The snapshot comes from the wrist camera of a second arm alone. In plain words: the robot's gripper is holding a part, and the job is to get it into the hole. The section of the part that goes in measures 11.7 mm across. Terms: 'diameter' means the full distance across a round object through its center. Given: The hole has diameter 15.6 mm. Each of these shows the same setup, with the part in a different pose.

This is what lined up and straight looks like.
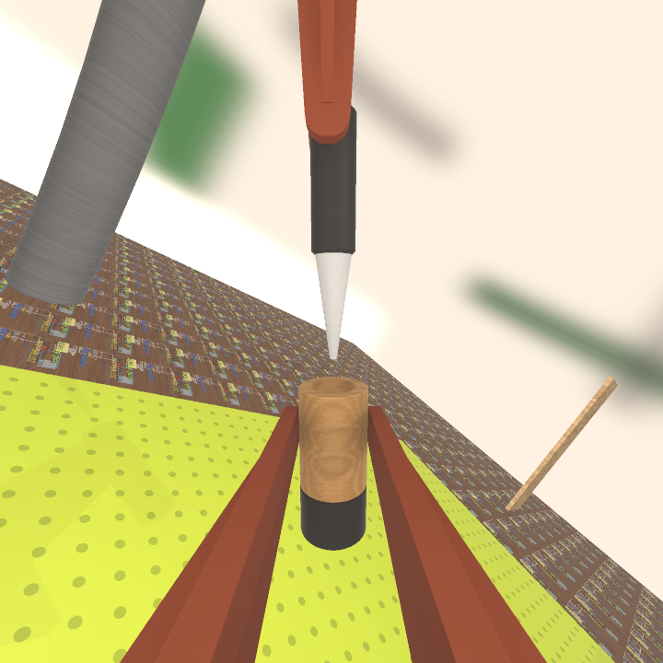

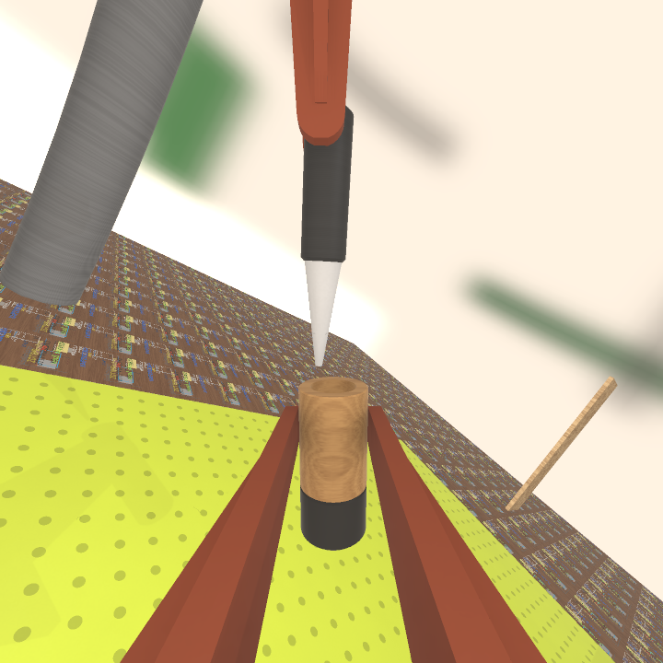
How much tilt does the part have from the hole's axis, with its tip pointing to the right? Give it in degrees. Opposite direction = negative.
-3

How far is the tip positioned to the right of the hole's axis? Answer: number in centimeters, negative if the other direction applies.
-0.49

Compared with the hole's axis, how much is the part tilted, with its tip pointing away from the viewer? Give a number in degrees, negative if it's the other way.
4

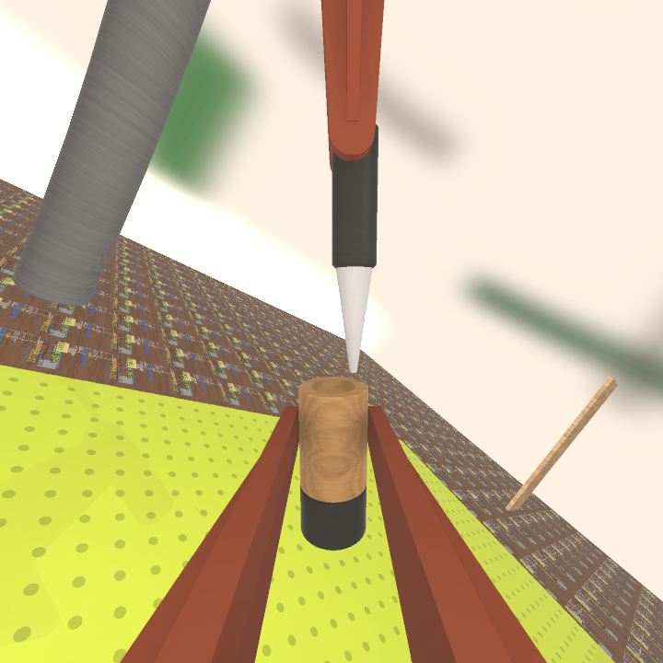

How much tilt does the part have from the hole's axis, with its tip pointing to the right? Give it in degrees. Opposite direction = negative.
0

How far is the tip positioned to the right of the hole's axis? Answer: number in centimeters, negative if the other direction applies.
0.67

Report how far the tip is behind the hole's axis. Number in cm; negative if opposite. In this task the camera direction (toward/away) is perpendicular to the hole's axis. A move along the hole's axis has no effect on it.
-0.11

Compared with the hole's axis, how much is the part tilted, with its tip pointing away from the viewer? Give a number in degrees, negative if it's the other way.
-1

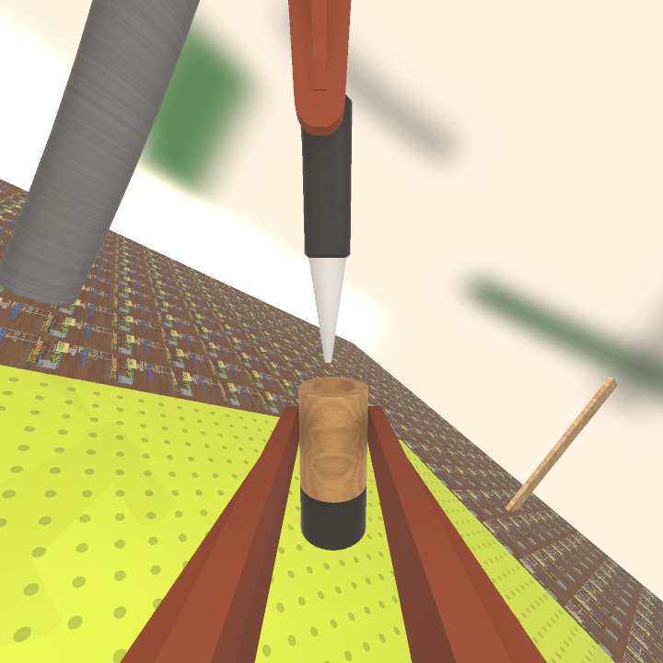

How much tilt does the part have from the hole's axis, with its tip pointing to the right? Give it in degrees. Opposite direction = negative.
0

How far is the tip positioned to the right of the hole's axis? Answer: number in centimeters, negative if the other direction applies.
-0.18

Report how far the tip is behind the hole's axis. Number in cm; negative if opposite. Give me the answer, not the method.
-0.01

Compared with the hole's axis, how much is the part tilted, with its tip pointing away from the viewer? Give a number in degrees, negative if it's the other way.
6

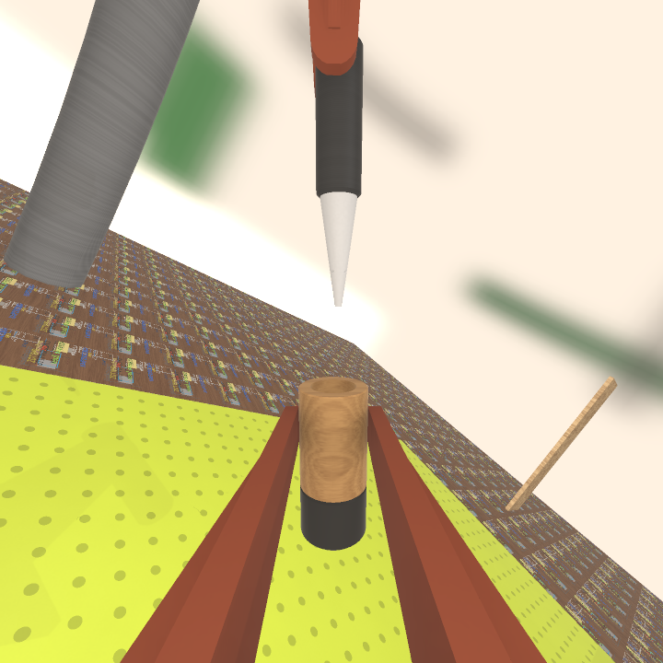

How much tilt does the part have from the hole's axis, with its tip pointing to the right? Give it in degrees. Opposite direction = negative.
0

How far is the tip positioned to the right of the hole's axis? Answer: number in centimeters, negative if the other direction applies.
0.16

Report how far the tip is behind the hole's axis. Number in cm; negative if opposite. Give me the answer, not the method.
0.02

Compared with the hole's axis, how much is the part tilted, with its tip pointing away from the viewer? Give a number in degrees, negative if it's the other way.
0

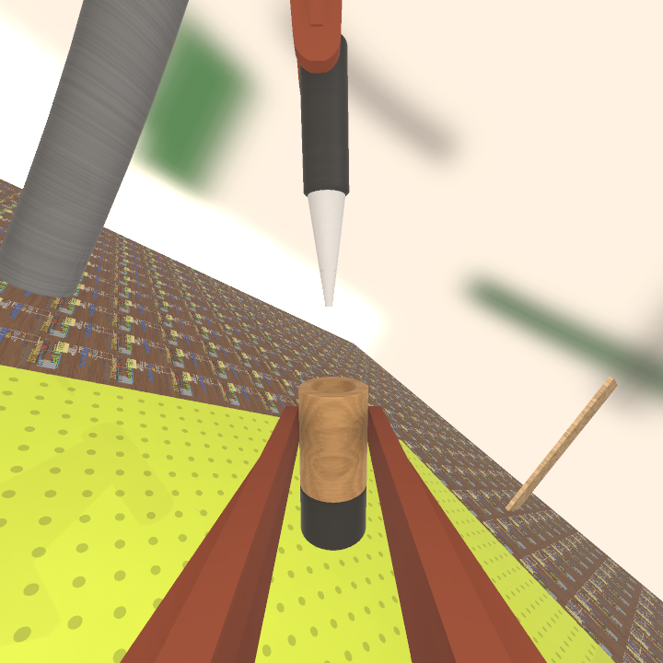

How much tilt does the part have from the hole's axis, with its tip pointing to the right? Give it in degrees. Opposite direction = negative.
1

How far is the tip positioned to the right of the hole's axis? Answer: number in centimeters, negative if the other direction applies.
-0.14

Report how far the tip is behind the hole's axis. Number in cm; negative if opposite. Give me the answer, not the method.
-0.15

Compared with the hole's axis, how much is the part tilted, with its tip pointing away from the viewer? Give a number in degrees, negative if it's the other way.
-1
